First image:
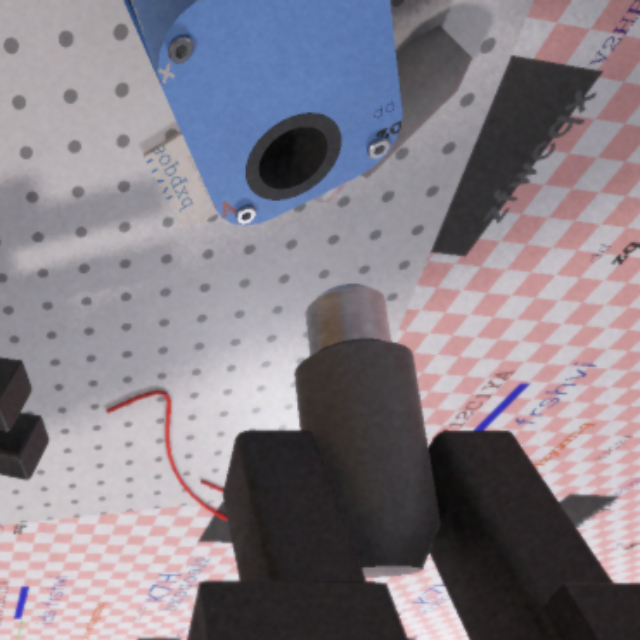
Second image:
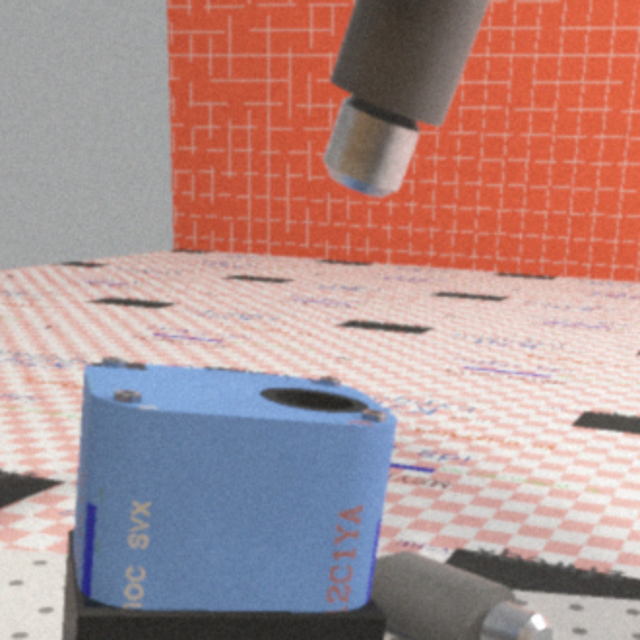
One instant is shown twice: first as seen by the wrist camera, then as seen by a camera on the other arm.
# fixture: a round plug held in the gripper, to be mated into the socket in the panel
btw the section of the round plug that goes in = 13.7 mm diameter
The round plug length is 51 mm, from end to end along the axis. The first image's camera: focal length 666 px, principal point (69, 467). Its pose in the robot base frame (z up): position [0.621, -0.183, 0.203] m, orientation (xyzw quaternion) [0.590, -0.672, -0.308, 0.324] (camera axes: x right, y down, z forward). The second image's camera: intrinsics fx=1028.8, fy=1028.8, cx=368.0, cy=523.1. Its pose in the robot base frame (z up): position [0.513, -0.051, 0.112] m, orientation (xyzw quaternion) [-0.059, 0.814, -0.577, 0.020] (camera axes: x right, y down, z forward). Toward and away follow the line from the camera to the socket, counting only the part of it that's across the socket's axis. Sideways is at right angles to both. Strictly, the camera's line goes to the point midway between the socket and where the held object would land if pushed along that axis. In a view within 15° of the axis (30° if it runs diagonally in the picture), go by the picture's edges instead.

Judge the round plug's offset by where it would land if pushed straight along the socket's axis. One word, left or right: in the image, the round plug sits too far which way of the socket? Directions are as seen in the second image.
right
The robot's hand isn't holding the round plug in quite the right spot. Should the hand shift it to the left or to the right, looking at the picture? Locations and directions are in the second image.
It should shift it to the left.
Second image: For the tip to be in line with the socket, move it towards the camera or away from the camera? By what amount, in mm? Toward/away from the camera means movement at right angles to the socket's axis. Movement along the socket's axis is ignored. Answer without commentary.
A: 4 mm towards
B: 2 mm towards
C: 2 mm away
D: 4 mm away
C
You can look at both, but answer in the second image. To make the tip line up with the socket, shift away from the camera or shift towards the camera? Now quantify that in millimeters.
2 mm away
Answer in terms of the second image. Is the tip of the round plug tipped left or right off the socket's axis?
Left
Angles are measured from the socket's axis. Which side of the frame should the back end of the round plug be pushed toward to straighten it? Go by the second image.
Left
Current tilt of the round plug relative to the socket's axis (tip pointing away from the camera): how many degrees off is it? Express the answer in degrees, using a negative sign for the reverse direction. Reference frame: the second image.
+11
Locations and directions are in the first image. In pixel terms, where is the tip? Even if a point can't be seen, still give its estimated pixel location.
(343, 297)
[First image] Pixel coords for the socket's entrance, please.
(292, 159)
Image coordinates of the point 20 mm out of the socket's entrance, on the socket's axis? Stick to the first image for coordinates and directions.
(323, 221)
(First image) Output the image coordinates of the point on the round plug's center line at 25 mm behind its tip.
(359, 424)
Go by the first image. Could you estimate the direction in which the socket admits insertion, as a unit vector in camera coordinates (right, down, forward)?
[-0.13, -0.85, 0.51]
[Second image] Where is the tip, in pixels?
(357, 185)
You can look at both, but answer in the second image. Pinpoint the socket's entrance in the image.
(314, 400)
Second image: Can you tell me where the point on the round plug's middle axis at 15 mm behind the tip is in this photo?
(388, 96)
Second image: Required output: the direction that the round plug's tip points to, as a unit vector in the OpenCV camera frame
[-0.35, 0.83, 0.45]
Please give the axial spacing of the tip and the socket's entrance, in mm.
38
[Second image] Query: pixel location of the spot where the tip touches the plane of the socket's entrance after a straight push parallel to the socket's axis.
(327, 403)
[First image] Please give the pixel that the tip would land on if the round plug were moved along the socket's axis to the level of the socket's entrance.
(283, 171)
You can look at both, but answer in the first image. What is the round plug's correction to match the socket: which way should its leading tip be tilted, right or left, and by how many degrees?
Left, 14 degrees
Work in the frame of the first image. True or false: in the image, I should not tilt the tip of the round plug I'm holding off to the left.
False
